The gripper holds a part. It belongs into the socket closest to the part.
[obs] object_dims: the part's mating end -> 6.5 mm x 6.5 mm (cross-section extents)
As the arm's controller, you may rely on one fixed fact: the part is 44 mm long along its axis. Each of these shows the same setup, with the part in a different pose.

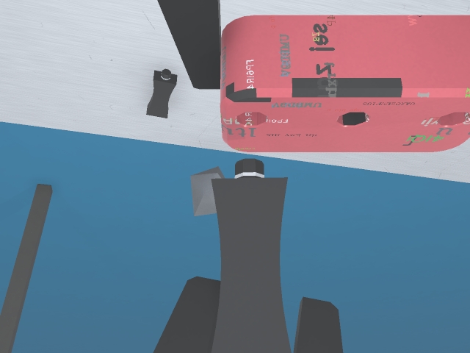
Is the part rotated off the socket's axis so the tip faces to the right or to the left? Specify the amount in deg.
0°

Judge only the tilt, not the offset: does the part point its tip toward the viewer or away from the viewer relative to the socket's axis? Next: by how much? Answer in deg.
0°

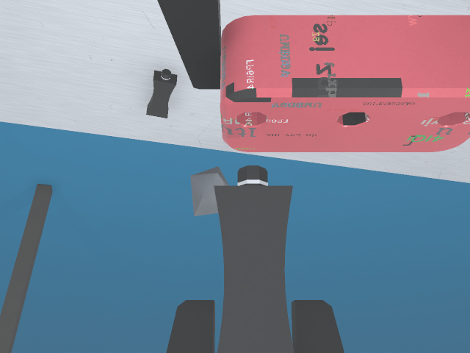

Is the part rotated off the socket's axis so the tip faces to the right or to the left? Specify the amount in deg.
0°

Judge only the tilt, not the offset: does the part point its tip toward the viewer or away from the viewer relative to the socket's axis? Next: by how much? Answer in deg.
0°
